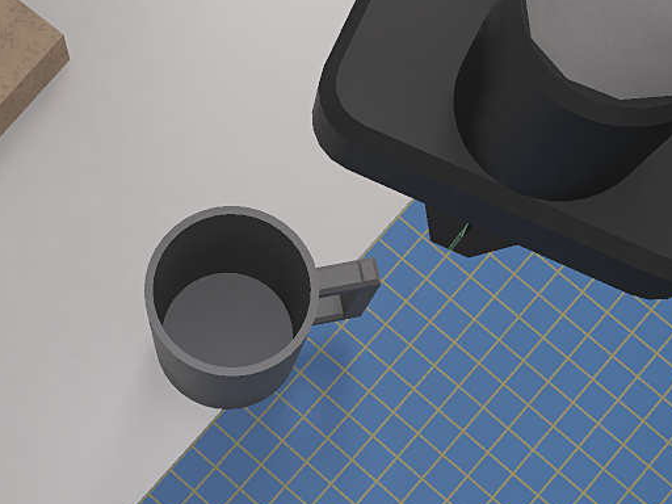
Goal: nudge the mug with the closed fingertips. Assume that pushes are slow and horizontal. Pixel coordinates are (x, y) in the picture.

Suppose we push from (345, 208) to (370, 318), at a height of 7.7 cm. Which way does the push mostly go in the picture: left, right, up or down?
down

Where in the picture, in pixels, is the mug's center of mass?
(242, 316)

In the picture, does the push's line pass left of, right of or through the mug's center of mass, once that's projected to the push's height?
Right of it

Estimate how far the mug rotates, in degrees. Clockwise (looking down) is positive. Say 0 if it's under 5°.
30
